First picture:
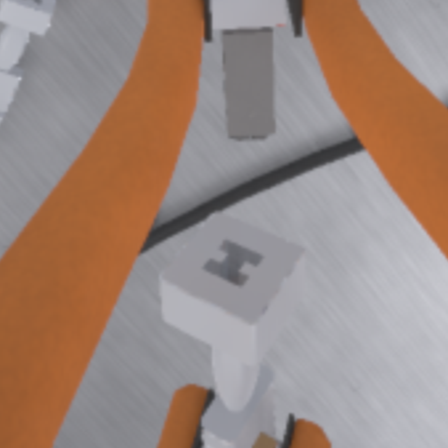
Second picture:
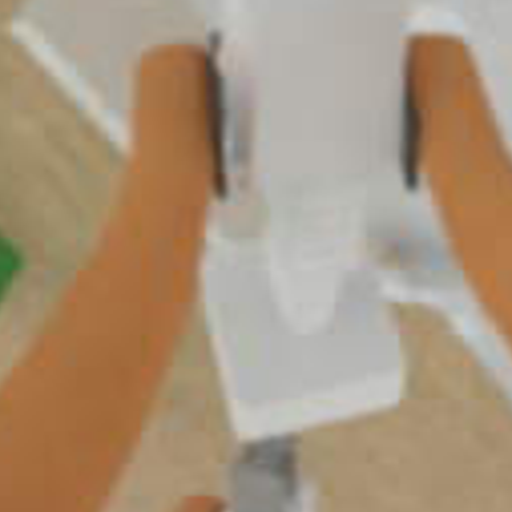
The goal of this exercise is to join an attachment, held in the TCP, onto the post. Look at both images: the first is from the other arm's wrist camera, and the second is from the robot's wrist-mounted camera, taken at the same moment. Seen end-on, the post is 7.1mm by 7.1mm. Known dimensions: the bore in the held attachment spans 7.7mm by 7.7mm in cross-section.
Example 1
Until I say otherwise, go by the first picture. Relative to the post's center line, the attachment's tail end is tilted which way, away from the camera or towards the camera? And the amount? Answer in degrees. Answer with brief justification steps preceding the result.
Leading end at [233, 262]
30 mm back along its center line: [238, 395]
If it were straight, that would be at [239, 395]
The difference has a component of 0.0 px away from the camera
At about 5.14 px/mm, that's 0.0 / 5.14 = 0.0 mm
Its tail end leans asin(0.0 / 30) = 0° that way
Answer: 0°

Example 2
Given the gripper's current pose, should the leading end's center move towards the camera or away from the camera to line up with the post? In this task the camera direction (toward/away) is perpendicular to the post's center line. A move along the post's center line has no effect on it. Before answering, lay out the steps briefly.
The first picture: leading end at [233, 262], post at [249, 128]
The second picture: leading end at [299, 345], post at [265, 450]
Let g be the gap along the axis, d the offset away from the first picture's camera, and s the offset to the right in the first picture
s ≈ -3.5 mm
In the first picture it looks 21.2 mm out along the axis: 0.8 g - 0.59 d - 0.01 s = 21.2
In the second picture it looks 10.9 mm out along the axis: 0.36 g + 0.89 d + 0.29 s = 10.9
Solving: g = 28.0 mm, d = 2.1 mm
Answer: Towards

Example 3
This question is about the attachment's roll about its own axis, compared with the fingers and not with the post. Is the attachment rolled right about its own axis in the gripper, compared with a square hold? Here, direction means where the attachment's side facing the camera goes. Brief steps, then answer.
Across its leading end, its midline runs from [187, 241] to [282, 284]
Square in the fingers, that would run from [182, 248] to [286, 276]
So it's rolled about 12° left
Answer: No

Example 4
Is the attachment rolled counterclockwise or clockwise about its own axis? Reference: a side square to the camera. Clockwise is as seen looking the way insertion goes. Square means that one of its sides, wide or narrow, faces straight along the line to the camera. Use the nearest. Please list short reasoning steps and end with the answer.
Across its leading end, its midline runs from [187, 241] to [282, 284]
Square to the camera, that would run from [178, 263] to [288, 260]
So it's rolled about 33° counterclockwise
Answer: Counterclockwise

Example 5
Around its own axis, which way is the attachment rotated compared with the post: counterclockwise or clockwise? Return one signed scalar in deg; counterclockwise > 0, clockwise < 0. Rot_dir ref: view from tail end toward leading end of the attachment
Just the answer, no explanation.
34
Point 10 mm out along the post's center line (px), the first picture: [251, 181]
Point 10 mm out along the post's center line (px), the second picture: [264, 418]
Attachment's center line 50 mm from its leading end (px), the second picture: [309, 82]
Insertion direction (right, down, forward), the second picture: [0.02, 0.69, 0.73]
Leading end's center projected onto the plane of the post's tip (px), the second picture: [296, 443]
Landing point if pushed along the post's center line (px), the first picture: [226, 120]
